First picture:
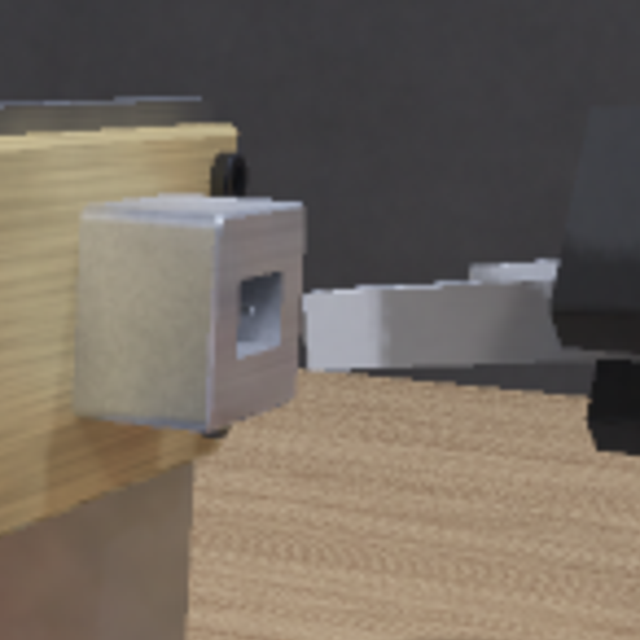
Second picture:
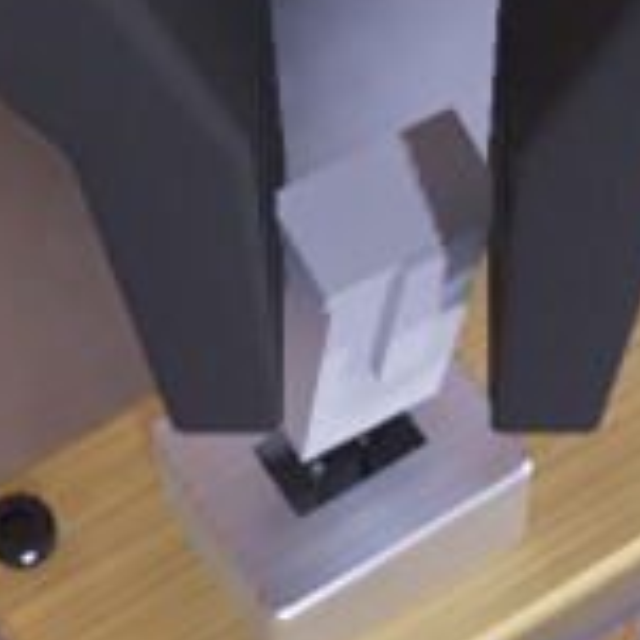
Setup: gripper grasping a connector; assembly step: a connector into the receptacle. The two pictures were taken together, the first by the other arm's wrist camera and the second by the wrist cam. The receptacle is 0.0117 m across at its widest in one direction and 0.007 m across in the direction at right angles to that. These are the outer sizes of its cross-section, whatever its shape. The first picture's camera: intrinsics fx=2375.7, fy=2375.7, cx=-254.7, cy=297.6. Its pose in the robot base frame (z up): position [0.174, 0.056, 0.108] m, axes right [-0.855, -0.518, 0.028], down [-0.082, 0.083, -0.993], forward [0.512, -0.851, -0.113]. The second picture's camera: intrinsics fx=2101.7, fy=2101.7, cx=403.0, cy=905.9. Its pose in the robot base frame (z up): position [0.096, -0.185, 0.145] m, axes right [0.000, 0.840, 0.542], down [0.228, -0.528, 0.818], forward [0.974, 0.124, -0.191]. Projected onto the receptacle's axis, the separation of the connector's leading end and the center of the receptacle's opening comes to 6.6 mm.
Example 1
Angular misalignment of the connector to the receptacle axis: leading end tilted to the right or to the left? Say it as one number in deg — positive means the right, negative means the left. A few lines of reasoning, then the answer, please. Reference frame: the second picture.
Leading end at (347,389)
20 mm back along its center line: (374,271)
If it were straight, that would be at (339,244)
The difference has a component of 33.6 px to the right
At about 15.57 px/mm, that's 33.6 / 15.57 = 2.2 mm
Its tail end leans asin(2.2 / 20) = 6° that way, so its leading end points to the left
Answer: -6

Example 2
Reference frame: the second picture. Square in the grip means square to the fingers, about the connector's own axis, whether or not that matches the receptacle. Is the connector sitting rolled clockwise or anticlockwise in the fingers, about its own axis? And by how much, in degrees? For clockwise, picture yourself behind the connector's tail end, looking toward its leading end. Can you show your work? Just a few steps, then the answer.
Across its leading end, its midline runs from (279,424) to (413,355)
Square in the fingers, that would run from (269,386) to (424,393)
So it's rolled about 30° anticlockwise
Answer: anticlockwise, 30°

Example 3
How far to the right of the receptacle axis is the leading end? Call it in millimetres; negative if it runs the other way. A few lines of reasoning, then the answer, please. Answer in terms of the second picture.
Leading end at (347,389), receptacle at (339,445)
Gap along the axis ≈ 6.6 mm
Pushed straight in, it lands at (349,430)
Its miss has a component of 10.5 px to the right
Scale that way ≈ 13.06 px/mm
Offset = 10.5 / 13.06 = 0.8 mm
Answer: 0.8

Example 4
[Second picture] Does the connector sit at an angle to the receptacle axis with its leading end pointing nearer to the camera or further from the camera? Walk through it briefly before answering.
Leading end at (347,389)
20 mm back along its center line: (374,271)
If it were straight, that would be at (339,244)
The difference has a component of 27.4 px nearer to the camera
At about 14.06 px/mm, that's 27.4 / 14.06 = 1.9 mm
Its tail end leans asin(1.9 / 20) = 5° that way, so its leading end points further from the camera
Answer: further

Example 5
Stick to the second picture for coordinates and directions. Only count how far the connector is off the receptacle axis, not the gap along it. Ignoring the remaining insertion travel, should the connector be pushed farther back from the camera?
No.

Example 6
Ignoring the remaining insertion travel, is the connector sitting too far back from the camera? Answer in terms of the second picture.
Yes.
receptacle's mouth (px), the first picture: (260,313)
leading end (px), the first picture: (327,328)
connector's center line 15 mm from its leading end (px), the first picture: (497,321)
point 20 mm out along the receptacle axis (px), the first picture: (484,333)
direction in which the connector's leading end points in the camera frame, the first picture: [-0.83, 0.05, 0.56]
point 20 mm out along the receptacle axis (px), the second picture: (331,313)
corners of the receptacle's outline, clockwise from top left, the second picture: (250,447), (379,371), (429,442), (299,519)
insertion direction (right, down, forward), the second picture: [0.00, 0.23, 0.97]
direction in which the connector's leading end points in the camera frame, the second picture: [-0.11, 0.14, 0.98]
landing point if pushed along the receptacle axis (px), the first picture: (255,322)

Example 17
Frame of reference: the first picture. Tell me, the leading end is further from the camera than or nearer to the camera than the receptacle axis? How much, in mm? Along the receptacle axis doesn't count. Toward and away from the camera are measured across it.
nearer, 1.2 mm
